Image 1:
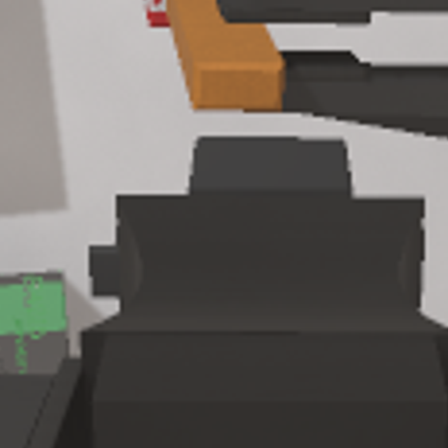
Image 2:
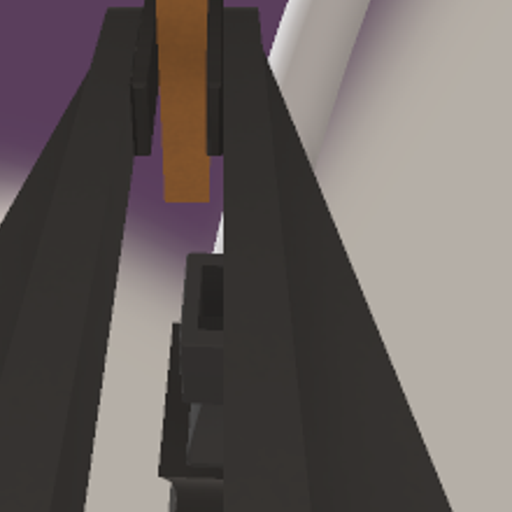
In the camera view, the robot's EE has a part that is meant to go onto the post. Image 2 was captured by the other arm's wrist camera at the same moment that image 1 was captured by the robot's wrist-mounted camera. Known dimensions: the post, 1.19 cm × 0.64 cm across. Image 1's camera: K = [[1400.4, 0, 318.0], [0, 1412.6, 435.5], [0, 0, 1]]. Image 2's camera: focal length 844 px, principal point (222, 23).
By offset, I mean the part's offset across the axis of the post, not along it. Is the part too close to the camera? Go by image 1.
No.
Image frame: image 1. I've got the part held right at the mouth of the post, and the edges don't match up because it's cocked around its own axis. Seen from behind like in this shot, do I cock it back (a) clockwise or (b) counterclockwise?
a
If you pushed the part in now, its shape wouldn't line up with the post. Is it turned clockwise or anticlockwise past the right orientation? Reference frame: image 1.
It's turned anticlockwise past it.
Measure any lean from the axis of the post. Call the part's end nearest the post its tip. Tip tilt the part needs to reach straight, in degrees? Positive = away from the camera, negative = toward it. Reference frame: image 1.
-3°
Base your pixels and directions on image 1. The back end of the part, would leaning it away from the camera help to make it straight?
Yes
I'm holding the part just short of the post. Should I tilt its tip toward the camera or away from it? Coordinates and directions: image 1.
Toward the camera.
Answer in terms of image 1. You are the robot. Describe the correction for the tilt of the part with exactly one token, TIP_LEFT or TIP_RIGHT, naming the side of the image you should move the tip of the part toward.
TIP_LEFT
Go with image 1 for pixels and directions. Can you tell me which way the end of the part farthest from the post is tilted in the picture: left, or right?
Left
